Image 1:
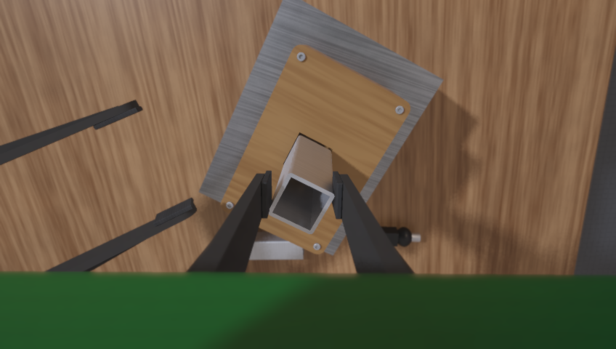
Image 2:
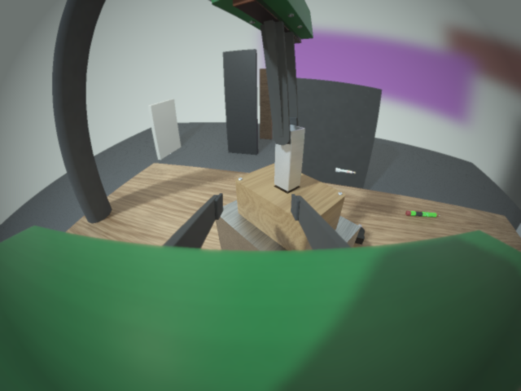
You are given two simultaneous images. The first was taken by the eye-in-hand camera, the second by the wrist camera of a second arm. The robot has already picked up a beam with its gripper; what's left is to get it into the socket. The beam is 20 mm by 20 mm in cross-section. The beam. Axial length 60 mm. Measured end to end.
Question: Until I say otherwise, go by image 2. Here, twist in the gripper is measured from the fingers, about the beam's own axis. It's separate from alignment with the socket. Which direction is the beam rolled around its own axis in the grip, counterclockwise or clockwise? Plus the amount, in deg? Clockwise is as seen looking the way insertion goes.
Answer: clockwise, 26°
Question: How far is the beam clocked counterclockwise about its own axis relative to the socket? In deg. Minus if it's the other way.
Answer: 0
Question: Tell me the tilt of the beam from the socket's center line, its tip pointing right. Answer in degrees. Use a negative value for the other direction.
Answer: 0
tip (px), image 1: (307, 158)
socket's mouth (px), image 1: (307, 156)
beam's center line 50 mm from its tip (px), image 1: (302, 194)
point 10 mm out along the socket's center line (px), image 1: (306, 162)
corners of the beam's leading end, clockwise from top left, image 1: (299, 134), (332, 151), (315, 181), (283, 165)
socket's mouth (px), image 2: (286, 186)
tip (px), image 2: (287, 184)
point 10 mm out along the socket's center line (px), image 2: (287, 178)
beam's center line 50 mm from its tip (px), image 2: (289, 137)
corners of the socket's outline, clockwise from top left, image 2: (273, 186), (286, 179), (300, 186), (287, 194)
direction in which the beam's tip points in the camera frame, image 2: [0.01, 0.84, 0.54]
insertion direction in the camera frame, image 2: [0.01, 0.84, 0.55]
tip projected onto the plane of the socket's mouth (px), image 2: (287, 186)
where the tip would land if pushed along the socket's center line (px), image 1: (307, 157)
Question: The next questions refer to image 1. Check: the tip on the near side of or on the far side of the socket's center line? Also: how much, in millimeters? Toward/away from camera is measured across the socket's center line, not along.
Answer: far side, 0.1 mm
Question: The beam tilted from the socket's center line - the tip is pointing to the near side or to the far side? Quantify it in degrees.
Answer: 0°
